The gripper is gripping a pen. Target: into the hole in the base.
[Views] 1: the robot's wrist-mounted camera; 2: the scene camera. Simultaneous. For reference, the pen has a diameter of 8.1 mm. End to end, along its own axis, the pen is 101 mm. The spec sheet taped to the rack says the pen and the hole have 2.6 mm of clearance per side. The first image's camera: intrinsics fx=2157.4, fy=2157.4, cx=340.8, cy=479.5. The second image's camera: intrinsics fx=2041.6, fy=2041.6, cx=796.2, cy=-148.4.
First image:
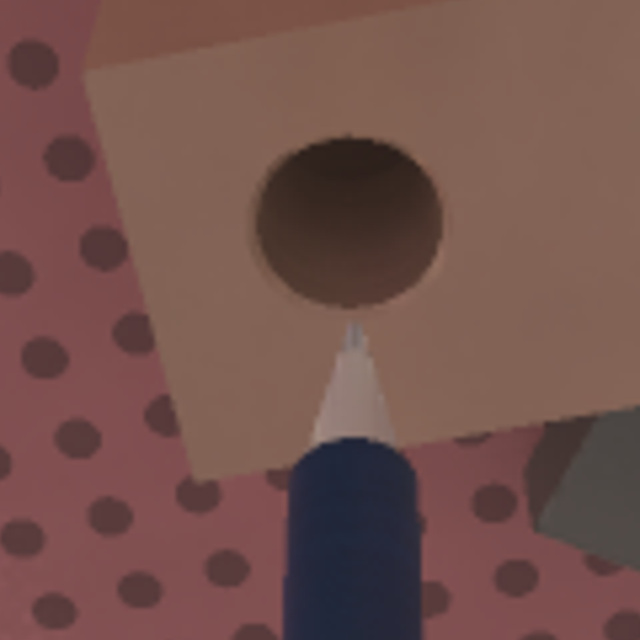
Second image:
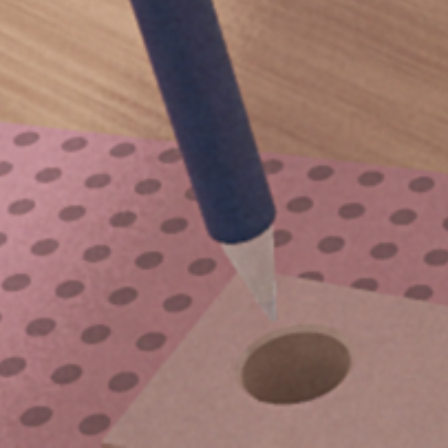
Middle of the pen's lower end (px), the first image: (354, 327)
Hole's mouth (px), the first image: (349, 228)
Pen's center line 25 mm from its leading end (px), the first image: (352, 578)
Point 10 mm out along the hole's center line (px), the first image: (350, 291)
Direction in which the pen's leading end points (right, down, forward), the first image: [0.01, -0.64, 0.76]
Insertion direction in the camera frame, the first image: [0.00, -0.52, 0.86]
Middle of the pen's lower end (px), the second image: (273, 319)
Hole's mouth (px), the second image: (295, 363)
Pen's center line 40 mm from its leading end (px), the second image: (192, 66)
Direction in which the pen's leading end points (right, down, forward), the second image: [0.07, 0.82, 0.57]
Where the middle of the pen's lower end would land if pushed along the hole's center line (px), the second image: (281, 379)
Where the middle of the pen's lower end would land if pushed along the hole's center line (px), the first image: (354, 267)
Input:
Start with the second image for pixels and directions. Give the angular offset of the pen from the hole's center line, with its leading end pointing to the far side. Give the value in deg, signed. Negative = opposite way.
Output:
+6
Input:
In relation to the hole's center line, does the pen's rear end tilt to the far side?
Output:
No
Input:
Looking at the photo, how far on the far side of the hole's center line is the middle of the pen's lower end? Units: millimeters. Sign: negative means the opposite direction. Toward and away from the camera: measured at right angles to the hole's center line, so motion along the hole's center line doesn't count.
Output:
-2.4
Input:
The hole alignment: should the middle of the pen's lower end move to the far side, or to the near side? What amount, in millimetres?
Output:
Far side, 2.4 mm
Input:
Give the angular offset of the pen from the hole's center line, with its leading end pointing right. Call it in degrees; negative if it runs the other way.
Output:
+7
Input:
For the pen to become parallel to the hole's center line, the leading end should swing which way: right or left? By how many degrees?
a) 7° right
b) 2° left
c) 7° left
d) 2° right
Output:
c
